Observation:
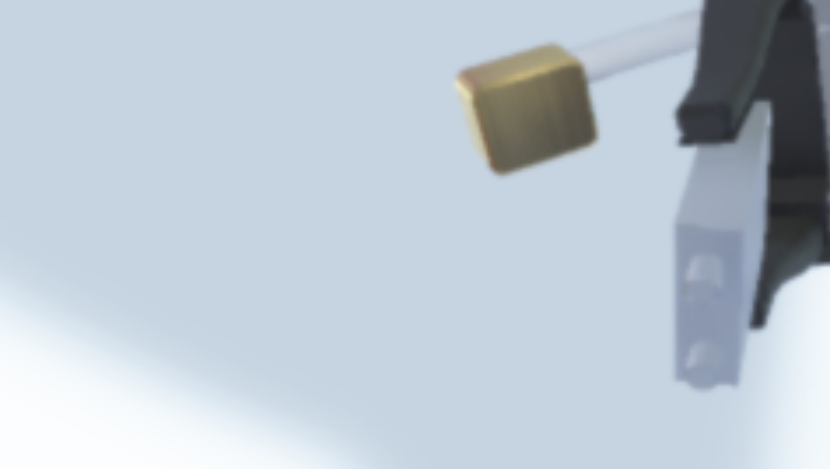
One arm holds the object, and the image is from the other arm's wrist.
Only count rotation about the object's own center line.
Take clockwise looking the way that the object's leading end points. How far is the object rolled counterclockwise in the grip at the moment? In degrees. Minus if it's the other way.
11
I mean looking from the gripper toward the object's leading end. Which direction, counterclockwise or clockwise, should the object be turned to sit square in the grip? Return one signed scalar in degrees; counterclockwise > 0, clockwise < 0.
-11
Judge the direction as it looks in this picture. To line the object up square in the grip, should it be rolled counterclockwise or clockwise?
Counterclockwise
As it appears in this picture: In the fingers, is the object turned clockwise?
Yes
